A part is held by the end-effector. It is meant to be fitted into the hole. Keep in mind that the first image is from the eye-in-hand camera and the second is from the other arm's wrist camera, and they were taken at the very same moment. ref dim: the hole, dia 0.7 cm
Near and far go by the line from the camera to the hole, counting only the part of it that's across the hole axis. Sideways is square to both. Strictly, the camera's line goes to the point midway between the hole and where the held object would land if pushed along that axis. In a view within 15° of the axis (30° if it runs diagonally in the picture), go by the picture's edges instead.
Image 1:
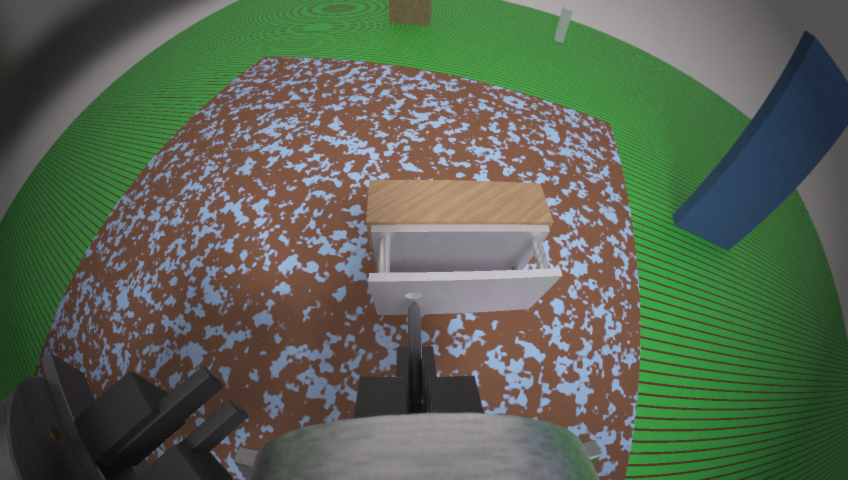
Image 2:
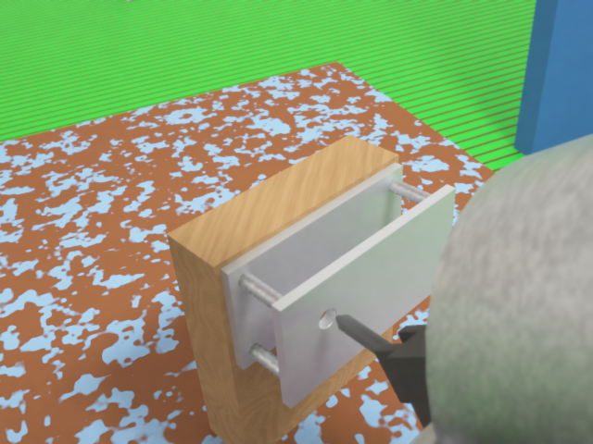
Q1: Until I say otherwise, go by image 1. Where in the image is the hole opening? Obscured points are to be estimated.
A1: (413, 295)
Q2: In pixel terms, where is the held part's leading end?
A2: (414, 301)
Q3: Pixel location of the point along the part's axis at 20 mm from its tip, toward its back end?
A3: (414, 348)
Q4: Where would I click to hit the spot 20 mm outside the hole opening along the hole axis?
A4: (415, 341)
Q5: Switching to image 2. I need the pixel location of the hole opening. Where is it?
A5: (327, 318)
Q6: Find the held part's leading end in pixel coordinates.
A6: (336, 317)
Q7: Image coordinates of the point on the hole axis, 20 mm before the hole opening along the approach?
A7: (379, 352)
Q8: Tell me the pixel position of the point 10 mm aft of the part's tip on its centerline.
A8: (362, 334)
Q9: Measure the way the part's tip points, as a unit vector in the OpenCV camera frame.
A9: [-0.67, -0.40, 0.62]
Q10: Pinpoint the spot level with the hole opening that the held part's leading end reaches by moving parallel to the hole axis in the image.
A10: (327, 310)
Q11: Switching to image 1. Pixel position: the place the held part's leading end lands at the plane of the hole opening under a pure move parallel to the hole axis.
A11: (413, 293)
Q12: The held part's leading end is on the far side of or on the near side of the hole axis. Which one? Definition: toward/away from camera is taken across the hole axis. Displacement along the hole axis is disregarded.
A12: near side
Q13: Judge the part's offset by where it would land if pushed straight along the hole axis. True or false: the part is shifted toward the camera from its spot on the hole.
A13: True
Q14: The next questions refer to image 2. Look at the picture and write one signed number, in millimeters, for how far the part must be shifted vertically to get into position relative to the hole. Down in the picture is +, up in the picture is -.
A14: +1.9 mm
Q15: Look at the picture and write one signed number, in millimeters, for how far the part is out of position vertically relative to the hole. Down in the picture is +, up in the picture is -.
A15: -1.9 mm
